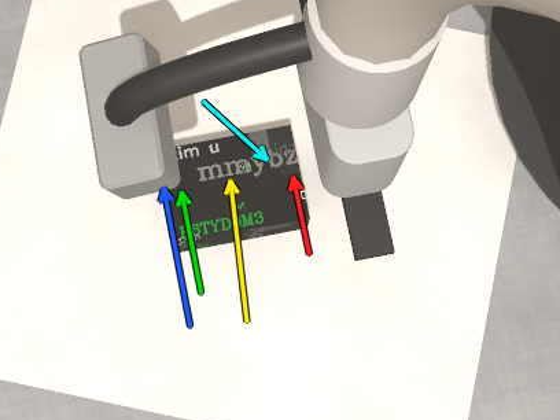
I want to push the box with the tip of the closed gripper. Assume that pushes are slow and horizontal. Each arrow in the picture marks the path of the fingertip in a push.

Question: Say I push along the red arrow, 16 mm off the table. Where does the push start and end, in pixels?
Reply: From (309, 253) to (293, 178)

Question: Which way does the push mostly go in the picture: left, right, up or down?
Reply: up

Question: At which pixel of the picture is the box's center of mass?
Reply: (231, 190)

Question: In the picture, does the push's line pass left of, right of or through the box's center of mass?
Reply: Right of it

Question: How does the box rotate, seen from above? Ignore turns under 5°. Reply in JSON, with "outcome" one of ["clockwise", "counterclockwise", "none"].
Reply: {"outcome": "counterclockwise"}
